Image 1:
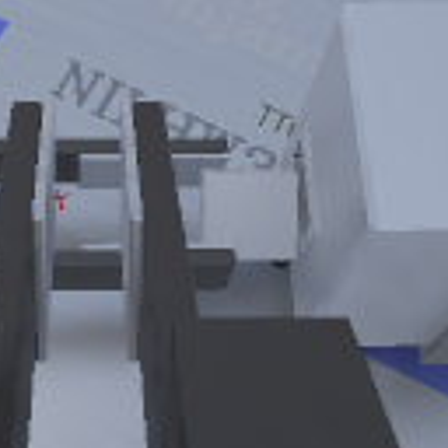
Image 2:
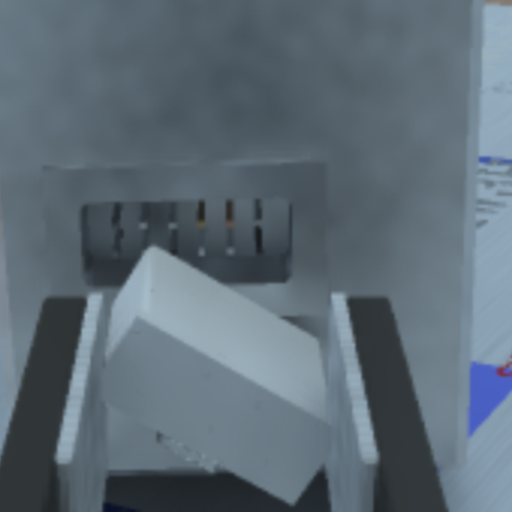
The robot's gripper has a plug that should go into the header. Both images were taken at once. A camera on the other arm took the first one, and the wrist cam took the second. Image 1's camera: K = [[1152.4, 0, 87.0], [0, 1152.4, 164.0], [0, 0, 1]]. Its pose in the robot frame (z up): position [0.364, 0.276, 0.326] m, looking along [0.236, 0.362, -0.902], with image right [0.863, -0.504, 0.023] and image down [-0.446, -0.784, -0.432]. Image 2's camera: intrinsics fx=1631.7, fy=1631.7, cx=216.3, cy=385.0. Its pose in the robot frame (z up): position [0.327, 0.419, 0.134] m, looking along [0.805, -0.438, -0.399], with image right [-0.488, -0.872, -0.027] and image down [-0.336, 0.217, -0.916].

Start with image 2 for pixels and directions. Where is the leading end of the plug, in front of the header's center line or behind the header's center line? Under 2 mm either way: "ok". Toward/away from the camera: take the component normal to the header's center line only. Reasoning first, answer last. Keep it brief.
Image 2: leading end at [216, 324], header at [186, 243]
Image 1: leading end at [294, 213], header at [301, 188]
Let g be the gap along the axis, d the offset away from image 2's camera, and s the offset to the right in image 2
s ≈ 3.3 mm
In image 2 it looks 8.3 mm out along the axis: 0.32 g + 0.95 d - 0.03 s = 8.3
In image 1 it looks 1.7 mm out along the axis: 0.98 g + 0.2 d - 0.08 s = 1.7
Solving: g = 0.2 mm, d = 8.8 mm
=> Behind
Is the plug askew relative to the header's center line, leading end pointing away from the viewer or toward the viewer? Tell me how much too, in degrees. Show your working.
Leading end at [216, 324]
20 mm back along its center line: [216, 403]
If it were straight, that would be at [216, 402]
The difference has a component of 1.4 px away from the viewer
At about 9.71 px/mm, that's 1.4 / 9.71 = 0.1 mm
Its tail end leans asin(0.1 / 20) = 0° that way
=> 0°
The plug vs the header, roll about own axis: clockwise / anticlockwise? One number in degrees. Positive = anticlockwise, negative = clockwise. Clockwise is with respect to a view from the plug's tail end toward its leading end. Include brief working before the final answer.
Across its leading end, its midline runs from [130, 275] to [300, 372]
Matched to the header, that would run from [116, 326] to [316, 321]
So it's rolled about 33° clockwise
=> -33
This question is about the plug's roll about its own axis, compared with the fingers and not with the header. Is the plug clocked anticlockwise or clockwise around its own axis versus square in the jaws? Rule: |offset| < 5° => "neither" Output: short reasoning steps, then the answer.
Across its leading end, its midline runs from [130, 275] to [300, 372]
Square in the fingers, that would run from [116, 324] to [316, 324]
So it's rolled about 32° clockwise
=> Clockwise
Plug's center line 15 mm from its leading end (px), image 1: [232, 214]
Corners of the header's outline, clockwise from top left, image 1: [300, 137], [309, 223], [302, 238], [293, 155]
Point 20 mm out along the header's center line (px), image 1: [216, 188]
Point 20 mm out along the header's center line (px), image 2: [183, 313]
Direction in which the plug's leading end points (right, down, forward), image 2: [0.00, -0.41, 0.91]
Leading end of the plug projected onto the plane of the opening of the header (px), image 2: [216, 323]
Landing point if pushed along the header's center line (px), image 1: [295, 213]
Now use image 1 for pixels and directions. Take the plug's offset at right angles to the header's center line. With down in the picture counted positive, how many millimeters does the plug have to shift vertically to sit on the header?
-6.1 mm
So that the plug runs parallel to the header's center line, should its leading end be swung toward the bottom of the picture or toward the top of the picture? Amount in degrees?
0°
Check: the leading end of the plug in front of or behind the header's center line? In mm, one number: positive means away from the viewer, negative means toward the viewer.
7.1
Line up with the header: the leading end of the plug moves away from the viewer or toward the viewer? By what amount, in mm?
7.1 mm toward
